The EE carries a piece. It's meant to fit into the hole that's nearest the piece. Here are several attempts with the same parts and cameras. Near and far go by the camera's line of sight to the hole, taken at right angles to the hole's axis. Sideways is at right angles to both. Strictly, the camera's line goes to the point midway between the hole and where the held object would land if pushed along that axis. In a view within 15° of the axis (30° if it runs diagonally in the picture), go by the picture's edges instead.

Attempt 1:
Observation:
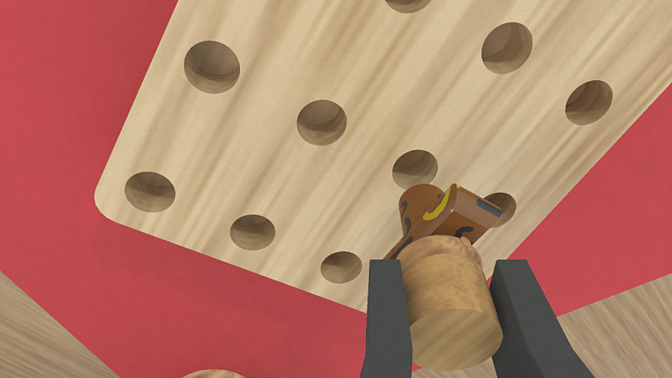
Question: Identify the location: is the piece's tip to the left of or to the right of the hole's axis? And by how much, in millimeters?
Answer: Left, 2 mm

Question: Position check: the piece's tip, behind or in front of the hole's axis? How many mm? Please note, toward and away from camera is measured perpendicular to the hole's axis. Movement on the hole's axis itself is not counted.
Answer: Behind, 4 mm

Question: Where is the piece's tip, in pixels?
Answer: [422, 201]

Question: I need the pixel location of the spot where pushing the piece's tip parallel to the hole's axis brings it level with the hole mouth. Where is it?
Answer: [413, 181]

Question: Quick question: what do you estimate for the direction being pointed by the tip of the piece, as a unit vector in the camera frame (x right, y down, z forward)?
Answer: [0.00, -0.60, 0.80]

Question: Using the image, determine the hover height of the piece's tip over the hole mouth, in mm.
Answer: 13 mm

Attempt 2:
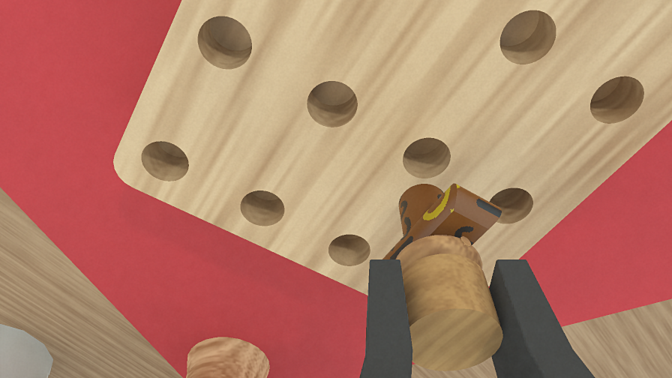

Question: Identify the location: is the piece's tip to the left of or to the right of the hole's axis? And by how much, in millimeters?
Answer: Left, 5 mm

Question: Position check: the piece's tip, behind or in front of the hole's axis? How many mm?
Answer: Behind, 8 mm

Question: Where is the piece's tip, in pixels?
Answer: [422, 201]

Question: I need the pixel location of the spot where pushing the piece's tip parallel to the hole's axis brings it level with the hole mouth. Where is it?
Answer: [417, 181]

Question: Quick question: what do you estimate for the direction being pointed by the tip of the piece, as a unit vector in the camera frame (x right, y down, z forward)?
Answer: [0.00, -0.60, 0.80]

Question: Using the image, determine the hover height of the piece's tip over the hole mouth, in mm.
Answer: 12 mm

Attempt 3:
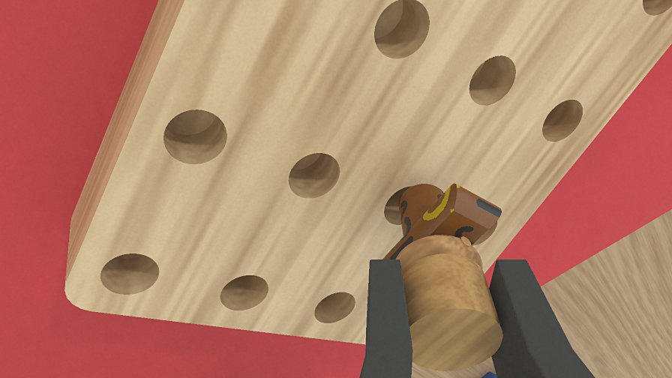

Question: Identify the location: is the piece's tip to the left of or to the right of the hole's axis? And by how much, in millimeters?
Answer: Right, 5 mm

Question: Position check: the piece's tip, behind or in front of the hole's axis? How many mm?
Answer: In front, 1 mm

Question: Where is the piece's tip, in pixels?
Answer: [422, 201]

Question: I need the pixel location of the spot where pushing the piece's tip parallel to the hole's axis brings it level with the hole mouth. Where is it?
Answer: [416, 194]

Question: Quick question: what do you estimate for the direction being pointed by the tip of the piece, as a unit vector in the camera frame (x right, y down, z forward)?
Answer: [0.00, -0.60, 0.80]

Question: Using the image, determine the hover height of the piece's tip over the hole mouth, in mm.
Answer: 4 mm
